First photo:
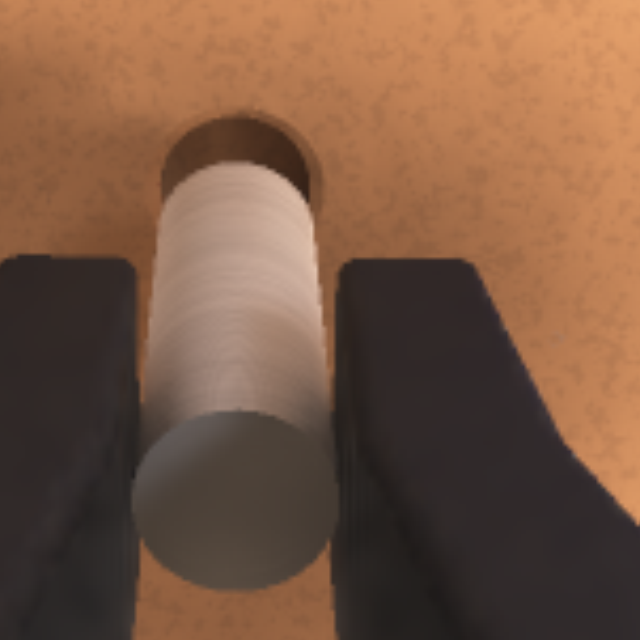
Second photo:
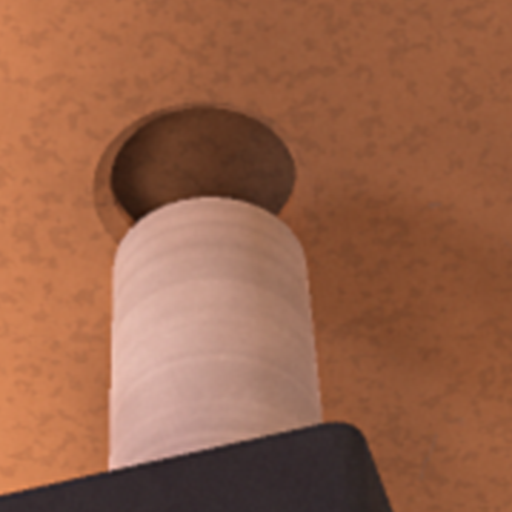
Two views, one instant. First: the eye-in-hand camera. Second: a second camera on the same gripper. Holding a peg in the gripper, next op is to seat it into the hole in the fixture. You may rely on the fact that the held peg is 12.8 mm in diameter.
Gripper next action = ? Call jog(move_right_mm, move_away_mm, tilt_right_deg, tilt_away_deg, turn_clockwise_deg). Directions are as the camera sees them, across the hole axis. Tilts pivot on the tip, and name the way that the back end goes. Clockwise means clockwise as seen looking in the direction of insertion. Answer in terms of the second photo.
jog(-0.2, 0.1, 0, 0, 0)

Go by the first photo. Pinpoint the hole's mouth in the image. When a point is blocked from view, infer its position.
x=235, y=190

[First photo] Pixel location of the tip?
x=235, y=234

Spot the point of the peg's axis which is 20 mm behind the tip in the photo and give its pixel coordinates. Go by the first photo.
x=235, y=359

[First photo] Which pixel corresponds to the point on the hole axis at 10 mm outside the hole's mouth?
x=235, y=242

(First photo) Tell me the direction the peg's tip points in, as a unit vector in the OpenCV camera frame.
[0.01, -0.27, 0.96]

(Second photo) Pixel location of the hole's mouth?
x=203, y=190

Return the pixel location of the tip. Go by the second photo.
x=209, y=272

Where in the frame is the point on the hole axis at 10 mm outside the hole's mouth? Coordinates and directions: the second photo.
x=208, y=294

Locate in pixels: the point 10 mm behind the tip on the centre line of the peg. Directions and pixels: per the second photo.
x=214, y=389

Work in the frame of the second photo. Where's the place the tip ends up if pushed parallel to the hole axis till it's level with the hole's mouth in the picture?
x=206, y=189

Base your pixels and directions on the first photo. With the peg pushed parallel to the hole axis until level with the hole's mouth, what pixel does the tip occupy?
x=235, y=192

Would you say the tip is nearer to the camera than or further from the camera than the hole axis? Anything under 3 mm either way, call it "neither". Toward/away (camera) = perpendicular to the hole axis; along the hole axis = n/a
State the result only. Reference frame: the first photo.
neither
